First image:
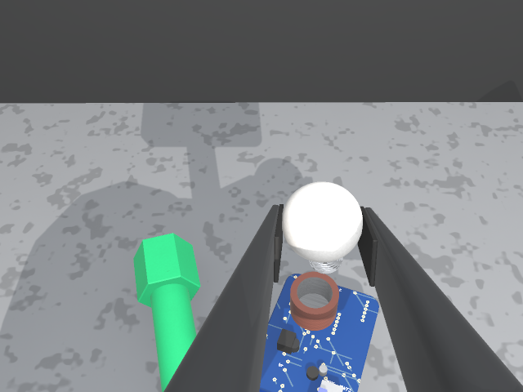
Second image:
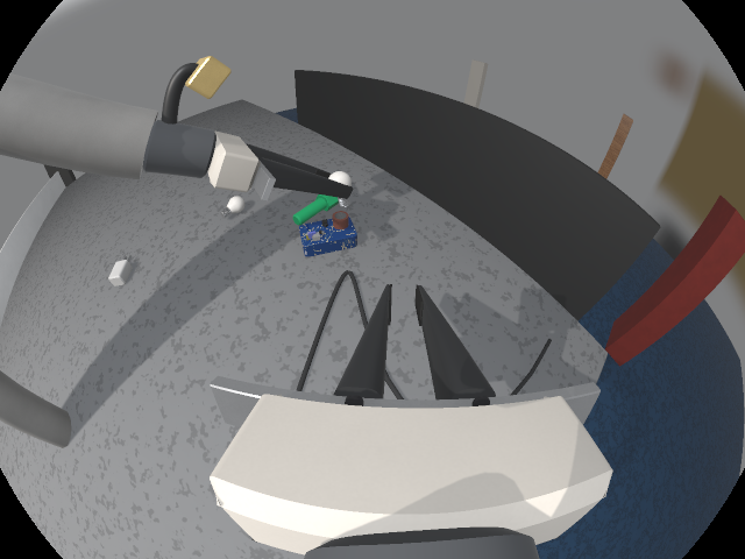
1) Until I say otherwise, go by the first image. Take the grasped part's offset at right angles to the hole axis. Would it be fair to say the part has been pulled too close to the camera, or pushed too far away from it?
pushed
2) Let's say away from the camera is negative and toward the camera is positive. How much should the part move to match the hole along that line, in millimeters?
+5 mm
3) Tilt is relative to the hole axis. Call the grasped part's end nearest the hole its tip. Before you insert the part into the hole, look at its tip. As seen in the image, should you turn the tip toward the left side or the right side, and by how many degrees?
The left side, 5 degrees
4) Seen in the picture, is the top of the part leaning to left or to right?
left
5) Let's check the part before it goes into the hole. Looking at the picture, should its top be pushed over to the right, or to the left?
Right
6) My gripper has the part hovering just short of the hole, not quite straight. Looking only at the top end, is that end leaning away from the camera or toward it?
Toward the camera.
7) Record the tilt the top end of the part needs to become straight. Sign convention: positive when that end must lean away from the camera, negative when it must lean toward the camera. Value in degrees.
10°
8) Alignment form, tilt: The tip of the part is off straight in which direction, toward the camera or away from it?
The tip is off straight by 10° away from the camera.
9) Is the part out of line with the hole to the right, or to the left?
right
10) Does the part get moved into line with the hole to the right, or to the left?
left
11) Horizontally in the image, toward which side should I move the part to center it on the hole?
The left.
